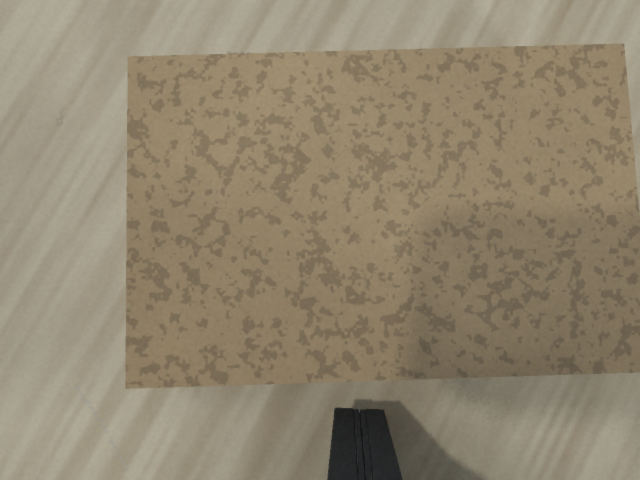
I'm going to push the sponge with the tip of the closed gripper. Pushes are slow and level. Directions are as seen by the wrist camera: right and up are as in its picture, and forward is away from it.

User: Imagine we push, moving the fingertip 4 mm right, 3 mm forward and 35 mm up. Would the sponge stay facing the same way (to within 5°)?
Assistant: Yes

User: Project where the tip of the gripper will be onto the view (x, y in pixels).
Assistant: [374, 276]
